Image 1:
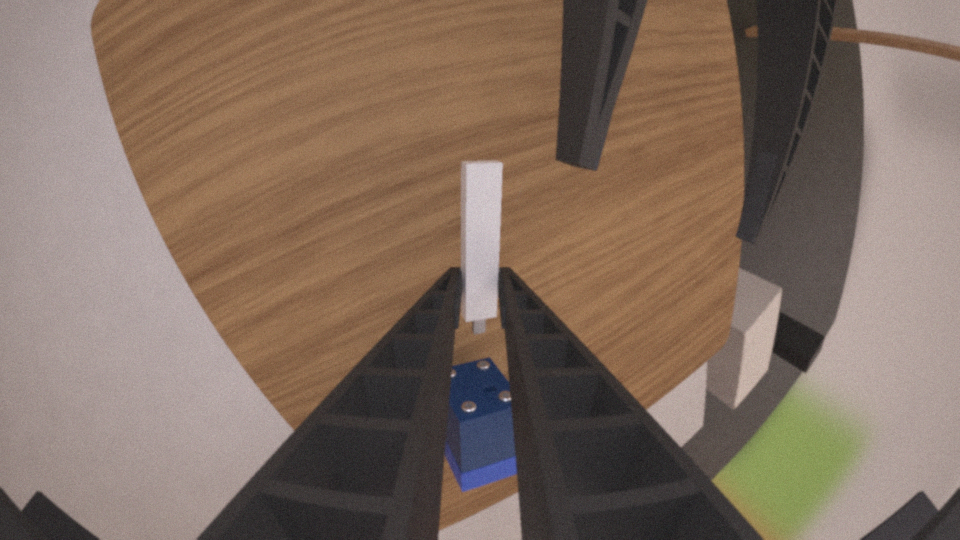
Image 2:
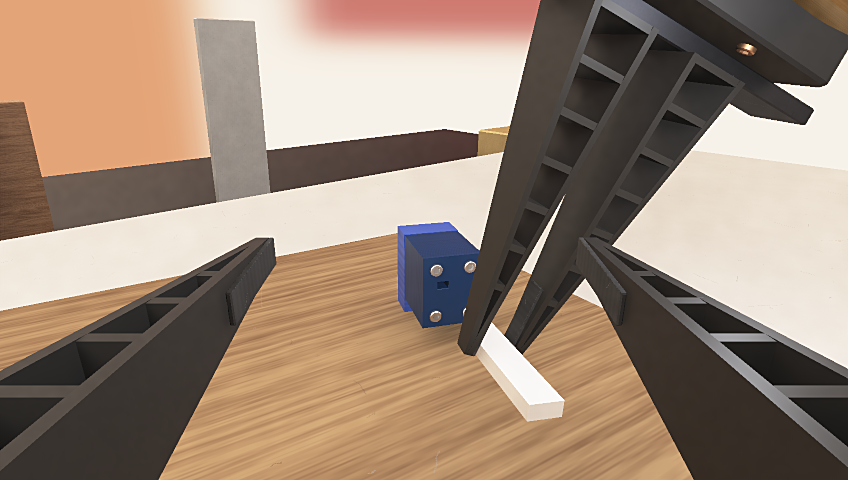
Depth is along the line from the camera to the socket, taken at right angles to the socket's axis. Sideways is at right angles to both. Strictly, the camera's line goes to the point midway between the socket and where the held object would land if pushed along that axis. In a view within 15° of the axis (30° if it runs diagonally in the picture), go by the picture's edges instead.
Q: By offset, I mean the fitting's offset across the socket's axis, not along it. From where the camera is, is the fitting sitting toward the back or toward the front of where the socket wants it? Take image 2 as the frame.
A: back
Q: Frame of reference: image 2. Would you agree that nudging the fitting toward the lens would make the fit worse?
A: No
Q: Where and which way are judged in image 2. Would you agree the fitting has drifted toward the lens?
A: No
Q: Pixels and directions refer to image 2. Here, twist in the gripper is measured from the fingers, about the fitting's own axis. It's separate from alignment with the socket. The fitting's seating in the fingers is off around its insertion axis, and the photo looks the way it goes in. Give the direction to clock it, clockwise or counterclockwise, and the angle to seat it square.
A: clockwise, 19°
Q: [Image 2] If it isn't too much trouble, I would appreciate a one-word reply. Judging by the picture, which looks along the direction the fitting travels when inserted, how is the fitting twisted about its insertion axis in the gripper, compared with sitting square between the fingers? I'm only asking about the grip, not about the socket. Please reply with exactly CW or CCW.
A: CCW
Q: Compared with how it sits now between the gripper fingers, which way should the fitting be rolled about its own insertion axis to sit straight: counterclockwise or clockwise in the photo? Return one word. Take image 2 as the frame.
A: clockwise
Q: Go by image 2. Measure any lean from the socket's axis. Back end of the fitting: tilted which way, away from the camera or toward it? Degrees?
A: Toward the camera, 2°
